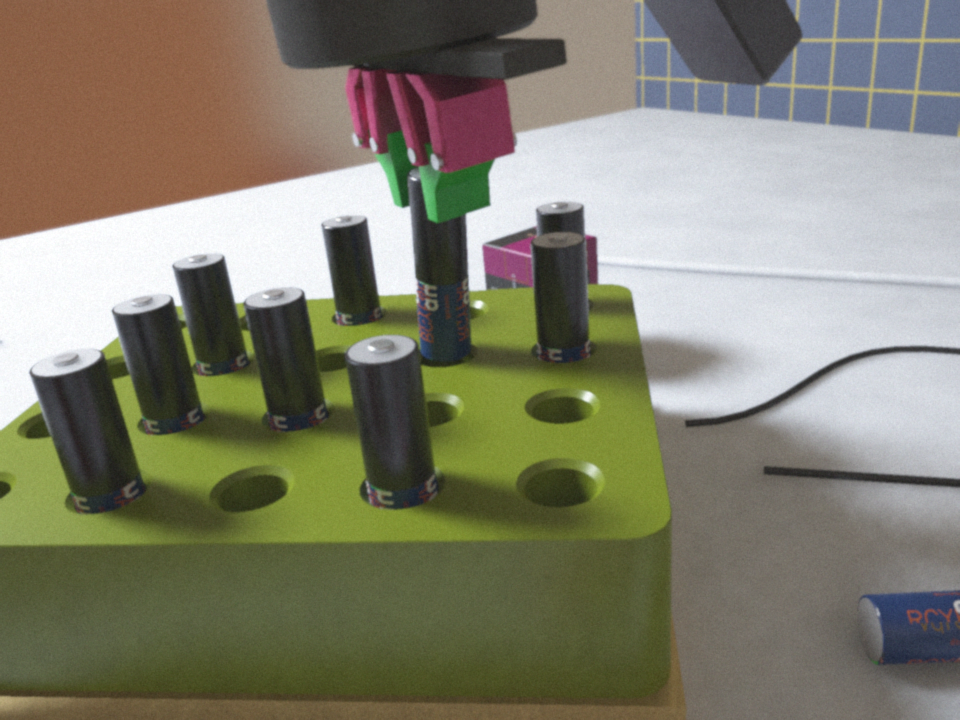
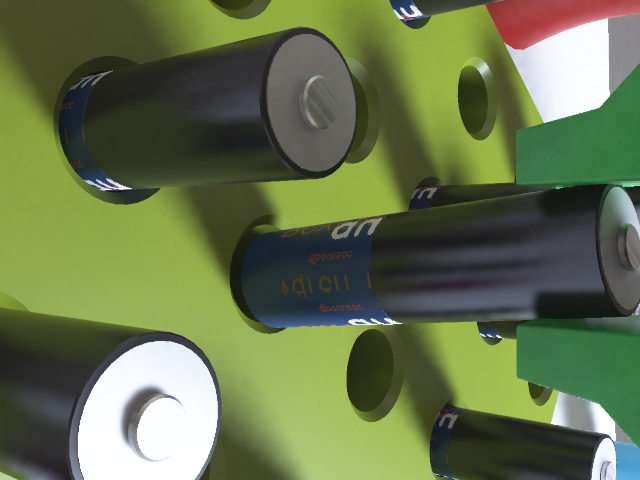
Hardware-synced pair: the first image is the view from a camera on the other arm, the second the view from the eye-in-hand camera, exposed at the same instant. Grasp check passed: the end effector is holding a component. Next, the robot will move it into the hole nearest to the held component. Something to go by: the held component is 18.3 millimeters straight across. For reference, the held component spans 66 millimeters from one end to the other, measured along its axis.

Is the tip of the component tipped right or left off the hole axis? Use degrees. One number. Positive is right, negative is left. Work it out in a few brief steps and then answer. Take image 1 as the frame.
Tip at (446,349)
30 mm back along its center line: (441,272)
If it were straight, that would be at (436,269)
The difference has a component of 4.6 px right
At about 2.93 px/mm, that's 4.6 / 2.93 = 1.6 mm
Its tail end leans asin(1.6 / 30) = 3° that way, so its tip points left
So: -3
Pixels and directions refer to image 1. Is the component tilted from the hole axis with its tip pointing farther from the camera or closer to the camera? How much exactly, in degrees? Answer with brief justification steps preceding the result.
Tip at (446,349)
30 mm back along its center line: (441,272)
If it were straight, that would be at (436,269)
The difference has a component of 2.7 px closer to the camera
At about 0.92 px/mm, that's 2.7 / 0.92 = 2.9 mm
Its tail end leans asin(2.9 / 30) = 6° that way, so its tip points farther from the camera
So: Farther, 6°
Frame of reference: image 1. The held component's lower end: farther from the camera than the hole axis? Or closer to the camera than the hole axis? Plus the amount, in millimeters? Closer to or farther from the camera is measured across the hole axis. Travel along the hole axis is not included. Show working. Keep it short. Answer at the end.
Image 1: tip at (446,349), hole at (445,353)
Image 2: tip at (274,279), hole at (273,273)
Let g be the gap along the axis, d the offset away from image 1's camera, and s the offset to the right in image 1
s ≈ 0.2 mm
In image 1 it looks 1.5 mm out along the axis: 0.91 g + 0.4 d = 1.5
In image 2 it looks 1.1 mm across the axis (down is positive): 0.94 d - 0.33 s = 1.1
Solving: g = 1.1 mm, d = 1.2 mm
So: Farther, 1.2 mm
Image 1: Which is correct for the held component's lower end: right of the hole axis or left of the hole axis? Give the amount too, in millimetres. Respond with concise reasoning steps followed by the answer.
Tip at (446,349), hole at (445,353)
Gap along the axis ≈ 1.1 mm
Pushed straight in, it lands at (446,352)
Its miss has a component of 0.6 px right
Scale that way ≈ 2.8 px/mm
Offset = 0.6 / 2.8 = 0.2 mm
So: Right, 0.2 mm
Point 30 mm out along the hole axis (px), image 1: (436,274)
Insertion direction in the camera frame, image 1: [0.09, 0.91, 0.41]
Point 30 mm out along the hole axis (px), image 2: (404,281)
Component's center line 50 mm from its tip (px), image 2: (519,257)
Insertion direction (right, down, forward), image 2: [-0.77, -0.01, 0.64]
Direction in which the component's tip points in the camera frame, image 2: [-0.76, 0.10, 0.65]
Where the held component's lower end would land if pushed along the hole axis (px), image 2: (270,279)
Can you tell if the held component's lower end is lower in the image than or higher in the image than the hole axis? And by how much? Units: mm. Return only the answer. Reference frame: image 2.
Lower, 1.1 mm
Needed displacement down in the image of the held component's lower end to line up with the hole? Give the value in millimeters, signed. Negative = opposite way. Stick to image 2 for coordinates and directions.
-1.1
